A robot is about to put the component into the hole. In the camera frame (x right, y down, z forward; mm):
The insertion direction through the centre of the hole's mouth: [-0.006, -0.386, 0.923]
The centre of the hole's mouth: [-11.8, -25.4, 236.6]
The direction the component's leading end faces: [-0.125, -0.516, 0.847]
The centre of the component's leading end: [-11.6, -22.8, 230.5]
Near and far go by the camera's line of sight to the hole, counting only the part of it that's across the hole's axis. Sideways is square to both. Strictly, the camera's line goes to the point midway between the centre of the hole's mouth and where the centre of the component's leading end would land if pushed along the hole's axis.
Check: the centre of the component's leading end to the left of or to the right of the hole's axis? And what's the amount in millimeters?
Right, 0.1 mm
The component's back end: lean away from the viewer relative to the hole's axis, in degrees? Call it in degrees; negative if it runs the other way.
7.5
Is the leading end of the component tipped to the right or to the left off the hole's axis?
Left
